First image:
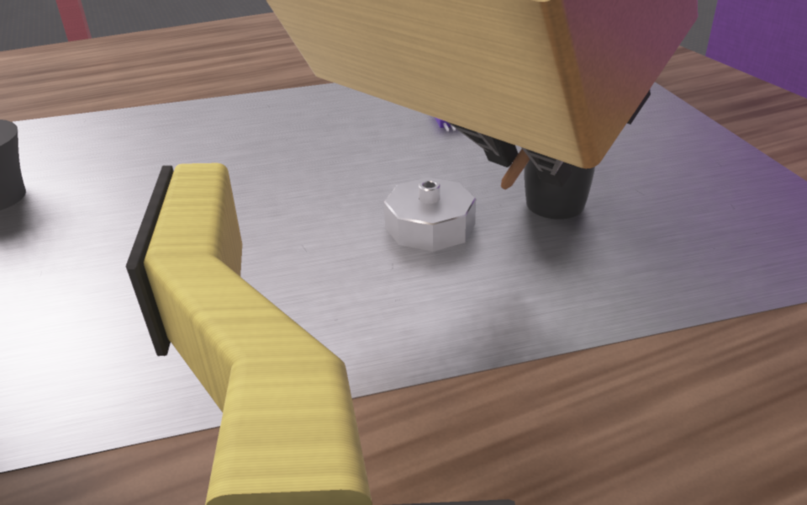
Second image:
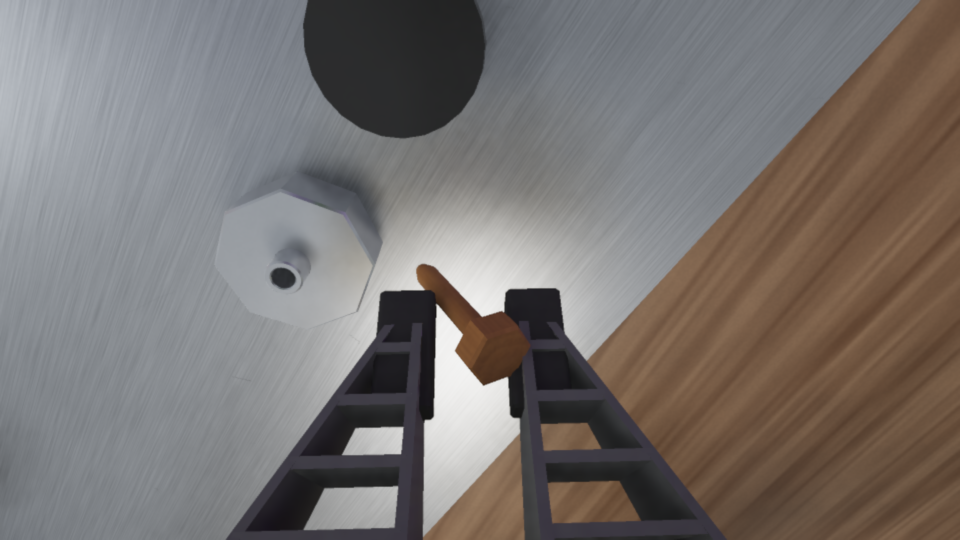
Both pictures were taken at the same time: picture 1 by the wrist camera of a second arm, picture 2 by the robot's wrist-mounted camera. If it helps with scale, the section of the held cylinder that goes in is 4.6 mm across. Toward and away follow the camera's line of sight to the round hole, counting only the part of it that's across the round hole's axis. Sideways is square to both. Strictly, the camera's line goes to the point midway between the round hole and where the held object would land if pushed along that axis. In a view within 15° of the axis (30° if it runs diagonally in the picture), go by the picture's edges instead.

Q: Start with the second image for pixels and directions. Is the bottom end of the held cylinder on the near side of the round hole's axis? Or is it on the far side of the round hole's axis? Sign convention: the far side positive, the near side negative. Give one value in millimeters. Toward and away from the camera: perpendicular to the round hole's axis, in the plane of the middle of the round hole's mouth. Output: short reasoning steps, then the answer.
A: The second image: leading end at [422, 269], round hole at [283, 278]
The first image: leading end at [504, 186], round hole at [429, 184]
Let g be the gap along the axis, d the offset away from the second image's camera, and s the offset to the right in the second image
s ≈ 26.0 mm
In the second image it looks -15.1 mm out along the axis: 0.58 g + 0.8 d - 0.15 s = -15.1
In the first image it looks -1.1 mm out along the axis: 0.87 g - 0.19 d - 0.45 s = -1.1
Solving: g = 7.9 mm, d = -19.7 mm
So: -19.7
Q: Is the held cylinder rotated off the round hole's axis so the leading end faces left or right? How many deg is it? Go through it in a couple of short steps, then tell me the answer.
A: Leading end at [422, 269]
30 mm back along its center line: [496, 351]
If it were straight, that would be at [407, 365]
The difference has a component of 77.8 px right
At about 6.24 px/mm, that's 77.8 / 6.24 = 12.5 mm
Its back end leans asin(12.5 / 30) = 25° that way, so its leading end points left
So: Left, 25°
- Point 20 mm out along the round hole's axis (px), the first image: [428, 139]
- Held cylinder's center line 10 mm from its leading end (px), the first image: [515, 169]
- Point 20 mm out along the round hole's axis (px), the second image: [248, 331]
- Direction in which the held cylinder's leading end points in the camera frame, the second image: [-0.48, -0.43, 0.76]
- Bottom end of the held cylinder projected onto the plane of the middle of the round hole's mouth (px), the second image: [425, 252]
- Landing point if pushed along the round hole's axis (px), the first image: [503, 204]
